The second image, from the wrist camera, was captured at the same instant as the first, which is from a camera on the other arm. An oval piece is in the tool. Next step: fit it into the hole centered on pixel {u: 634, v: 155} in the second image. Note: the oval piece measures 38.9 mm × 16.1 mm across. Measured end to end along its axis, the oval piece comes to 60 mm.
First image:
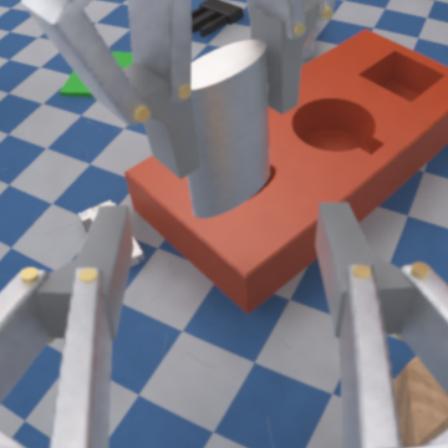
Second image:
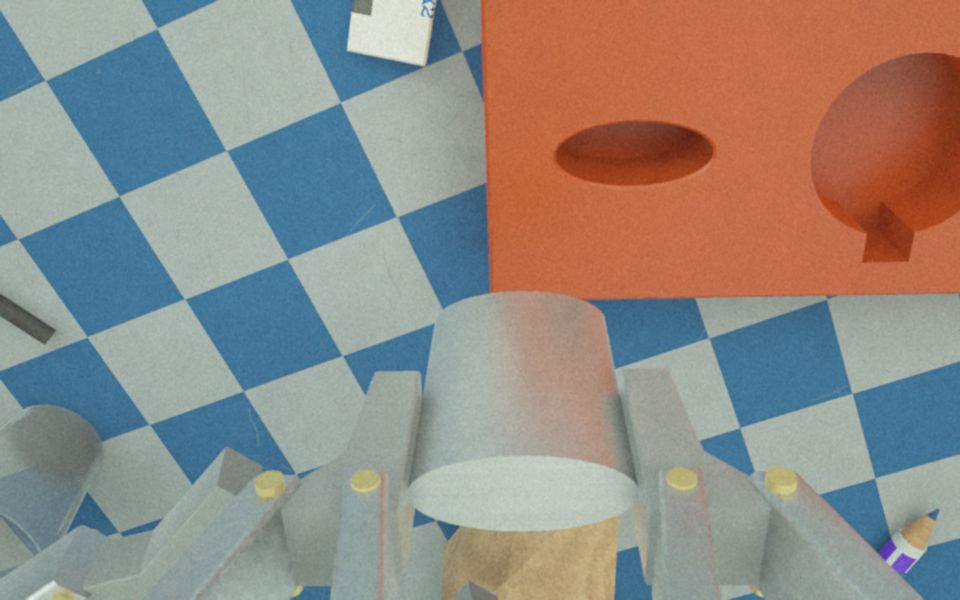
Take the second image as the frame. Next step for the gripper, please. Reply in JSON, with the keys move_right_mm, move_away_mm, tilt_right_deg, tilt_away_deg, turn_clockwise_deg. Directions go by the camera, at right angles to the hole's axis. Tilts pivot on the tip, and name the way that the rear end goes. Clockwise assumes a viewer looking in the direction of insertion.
{"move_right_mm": 33.7, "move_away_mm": -21.4, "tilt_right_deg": 0, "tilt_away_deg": 0, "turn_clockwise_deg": 0}
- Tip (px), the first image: (232, 190)
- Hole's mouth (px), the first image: (244, 185)
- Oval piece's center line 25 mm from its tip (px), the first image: (228, 143)
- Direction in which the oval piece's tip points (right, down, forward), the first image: [0.10, 0.74, 0.67]
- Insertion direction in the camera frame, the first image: [0.10, 0.74, 0.67]
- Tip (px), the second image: (519, 322)
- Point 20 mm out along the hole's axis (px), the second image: (645, 182)
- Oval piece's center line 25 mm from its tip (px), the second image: (520, 381)
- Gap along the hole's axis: 36.8 mm
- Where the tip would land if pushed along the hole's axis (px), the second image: (518, 256)
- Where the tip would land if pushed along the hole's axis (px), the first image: (237, 248)
